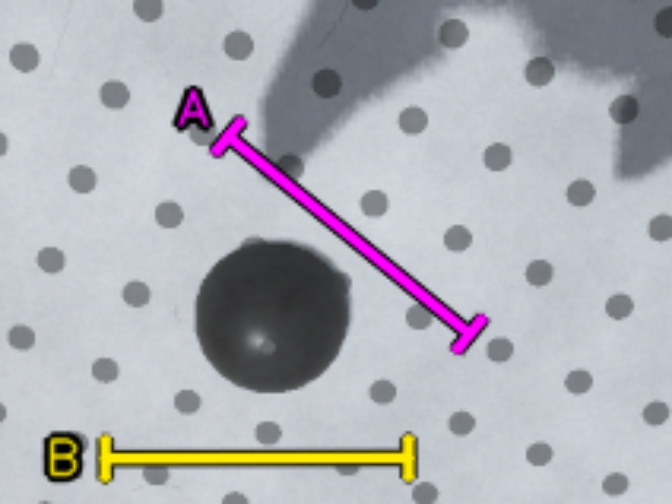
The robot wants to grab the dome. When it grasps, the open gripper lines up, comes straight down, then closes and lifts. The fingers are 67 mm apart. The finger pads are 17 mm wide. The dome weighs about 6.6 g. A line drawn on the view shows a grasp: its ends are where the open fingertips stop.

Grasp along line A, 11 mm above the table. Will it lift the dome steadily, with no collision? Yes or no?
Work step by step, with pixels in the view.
Open fingertips: (228, 136) and (469, 334)
Way in: clear.
Between the pads: nothing. They close 6 mm to the side of it.
Answer: No
